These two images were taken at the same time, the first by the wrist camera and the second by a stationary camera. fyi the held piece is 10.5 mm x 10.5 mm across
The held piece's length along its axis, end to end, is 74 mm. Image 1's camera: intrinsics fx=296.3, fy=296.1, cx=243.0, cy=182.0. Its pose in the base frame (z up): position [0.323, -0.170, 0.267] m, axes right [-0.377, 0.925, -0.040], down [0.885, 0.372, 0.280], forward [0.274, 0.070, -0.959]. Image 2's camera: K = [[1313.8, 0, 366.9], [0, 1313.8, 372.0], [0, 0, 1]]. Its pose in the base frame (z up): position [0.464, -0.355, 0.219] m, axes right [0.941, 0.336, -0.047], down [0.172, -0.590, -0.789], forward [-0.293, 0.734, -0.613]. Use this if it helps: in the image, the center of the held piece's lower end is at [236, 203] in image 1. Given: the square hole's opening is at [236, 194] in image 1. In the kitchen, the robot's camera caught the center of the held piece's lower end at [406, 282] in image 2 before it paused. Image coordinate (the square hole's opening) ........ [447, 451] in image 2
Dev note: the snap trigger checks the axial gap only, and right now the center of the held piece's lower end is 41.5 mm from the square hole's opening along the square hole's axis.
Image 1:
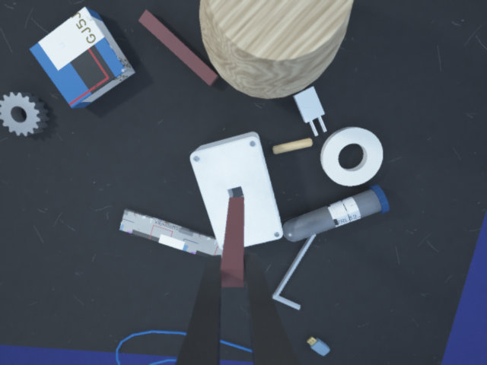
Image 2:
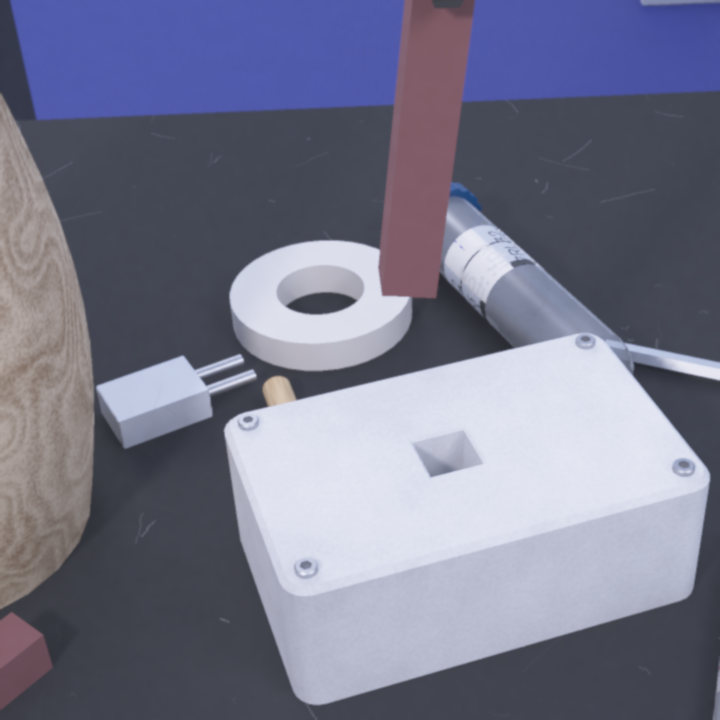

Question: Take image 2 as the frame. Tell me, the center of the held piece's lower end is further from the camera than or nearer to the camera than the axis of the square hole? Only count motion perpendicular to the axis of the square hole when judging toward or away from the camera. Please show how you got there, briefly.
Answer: Image 2: tip at [406, 282], square hole at [447, 451]
Image 1: tip at [236, 203], square hole at [236, 194]
Let g be the gap along the axis, d the offset away from image 2's camera, and s the offset to the right in image 2
s ≈ -7.5 mm
In image 2 it looks 32.9 mm out along the axis: 0.75 g + 0.66 d + 0.01 s = 32.9
In image 1 it looks 1.7 mm across the axis (right is positive): 0.99 d + 0.13 s = 1.7
Solving: g = 41.6 mm, d = 2.7 mm
So: further

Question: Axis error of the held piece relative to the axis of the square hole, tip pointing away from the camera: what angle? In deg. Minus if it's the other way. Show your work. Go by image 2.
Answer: If it were straight, the held piece would be seen about 56° from end-on
It's seen about 58° from end-on
Its tail end leans 58 - 56 = 2° further from the camera, so its tip points nearer to the camera
So: -2

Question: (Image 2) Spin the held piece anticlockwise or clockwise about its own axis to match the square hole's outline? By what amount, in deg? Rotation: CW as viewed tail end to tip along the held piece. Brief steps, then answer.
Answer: Across its tip, its midline runs from [379, 281] to [433, 283]
Matched to the square hole, that would run from [381, 285] to [431, 280]
So it's rolled about 14° clockwise
So: 14° anticlockwise

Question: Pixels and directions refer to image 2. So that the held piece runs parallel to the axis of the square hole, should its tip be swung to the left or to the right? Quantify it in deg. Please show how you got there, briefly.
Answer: Tip at [406, 282]
50 mm back along its center line: [434, 36]
If it were straight, that would be at [398, 40]
The difference has a component of 36.7 px to the right
At about 5.81 px/mm, that's 36.7 / 5.81 = 6.3 mm
Its tail end leans asin(6.3 / 50) = 7° that way, so its tip points to the left
So: 7° right

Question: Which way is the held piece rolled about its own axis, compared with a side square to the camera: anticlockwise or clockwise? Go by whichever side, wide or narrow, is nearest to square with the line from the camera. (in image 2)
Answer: anticlockwise

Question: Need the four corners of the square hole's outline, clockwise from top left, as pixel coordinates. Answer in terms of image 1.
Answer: [227, 189], [241, 186], [244, 199], [231, 202]

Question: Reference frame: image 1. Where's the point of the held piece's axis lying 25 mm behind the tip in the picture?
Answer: [235, 223]

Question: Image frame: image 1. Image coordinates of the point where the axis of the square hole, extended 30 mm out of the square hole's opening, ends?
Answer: [233, 207]

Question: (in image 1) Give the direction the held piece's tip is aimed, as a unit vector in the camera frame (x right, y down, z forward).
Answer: [0.01, -0.40, 0.92]

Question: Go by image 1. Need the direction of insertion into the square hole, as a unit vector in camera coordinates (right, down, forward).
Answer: [0.04, -0.28, 0.96]

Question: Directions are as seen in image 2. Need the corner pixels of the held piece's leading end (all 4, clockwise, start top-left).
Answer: [377, 267], [430, 269], [435, 298], [381, 296]

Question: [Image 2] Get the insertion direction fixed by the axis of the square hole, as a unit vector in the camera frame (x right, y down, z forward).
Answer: [0.05, 0.79, 0.61]

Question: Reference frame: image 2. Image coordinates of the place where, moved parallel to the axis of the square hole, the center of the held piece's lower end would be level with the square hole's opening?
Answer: [412, 443]

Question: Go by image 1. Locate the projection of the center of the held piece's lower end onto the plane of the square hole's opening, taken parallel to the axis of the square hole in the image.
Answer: [239, 186]

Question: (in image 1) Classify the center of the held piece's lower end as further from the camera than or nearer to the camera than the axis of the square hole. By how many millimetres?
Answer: 7.8 mm nearer

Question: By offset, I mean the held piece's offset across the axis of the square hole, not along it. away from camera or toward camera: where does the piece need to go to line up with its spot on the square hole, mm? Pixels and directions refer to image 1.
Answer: away from camera, 7.8 mm

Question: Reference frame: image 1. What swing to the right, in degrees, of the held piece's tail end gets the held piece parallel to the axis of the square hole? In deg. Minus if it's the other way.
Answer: -3

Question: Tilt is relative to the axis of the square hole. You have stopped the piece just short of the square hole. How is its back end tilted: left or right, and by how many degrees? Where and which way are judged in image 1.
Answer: Right, 3°
